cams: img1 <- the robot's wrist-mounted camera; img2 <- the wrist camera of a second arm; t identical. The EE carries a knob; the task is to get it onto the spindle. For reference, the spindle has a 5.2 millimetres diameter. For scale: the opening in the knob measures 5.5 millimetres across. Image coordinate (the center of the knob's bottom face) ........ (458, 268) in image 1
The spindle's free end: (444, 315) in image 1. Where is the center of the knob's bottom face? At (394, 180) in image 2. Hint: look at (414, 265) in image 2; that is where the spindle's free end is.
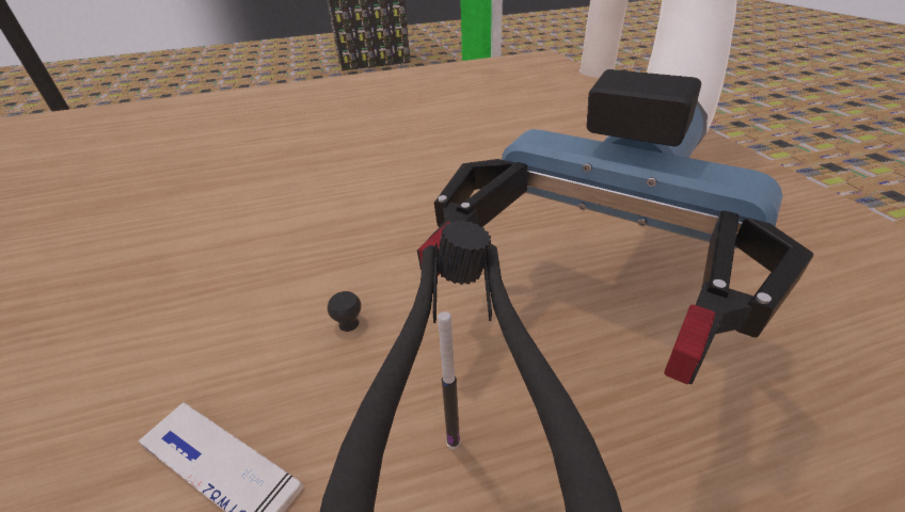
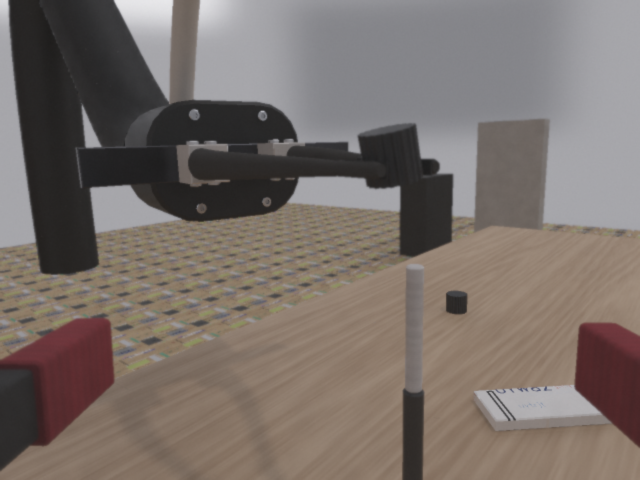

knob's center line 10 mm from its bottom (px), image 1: (464, 245)
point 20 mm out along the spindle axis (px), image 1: (441, 276)
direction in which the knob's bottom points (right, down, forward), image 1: [-0.18, 0.78, 0.61]
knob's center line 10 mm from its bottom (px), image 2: (388, 145)
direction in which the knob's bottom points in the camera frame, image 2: [0.20, 0.93, 0.31]
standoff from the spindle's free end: 25 mm
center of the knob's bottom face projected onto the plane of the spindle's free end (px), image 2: (394, 267)
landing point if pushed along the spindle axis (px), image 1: (460, 319)

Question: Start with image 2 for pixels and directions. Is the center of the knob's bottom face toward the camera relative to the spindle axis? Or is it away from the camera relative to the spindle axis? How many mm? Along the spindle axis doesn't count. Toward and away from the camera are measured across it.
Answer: 3 mm toward

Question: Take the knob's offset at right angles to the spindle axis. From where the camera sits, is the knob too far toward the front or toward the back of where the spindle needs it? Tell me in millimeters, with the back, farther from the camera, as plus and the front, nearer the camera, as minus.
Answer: -3 mm

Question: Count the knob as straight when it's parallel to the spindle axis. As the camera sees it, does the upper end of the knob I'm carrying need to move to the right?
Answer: Yes

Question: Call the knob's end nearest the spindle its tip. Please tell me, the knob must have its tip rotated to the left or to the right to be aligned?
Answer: To the left.

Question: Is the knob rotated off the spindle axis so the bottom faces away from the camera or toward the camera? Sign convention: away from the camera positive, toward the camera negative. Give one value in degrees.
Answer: 9

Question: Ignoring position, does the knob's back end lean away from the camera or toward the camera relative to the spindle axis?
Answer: toward

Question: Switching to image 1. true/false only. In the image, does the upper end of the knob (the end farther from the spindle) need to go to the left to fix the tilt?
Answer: true

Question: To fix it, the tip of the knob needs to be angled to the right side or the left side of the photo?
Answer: It needs to be angled to the right side.
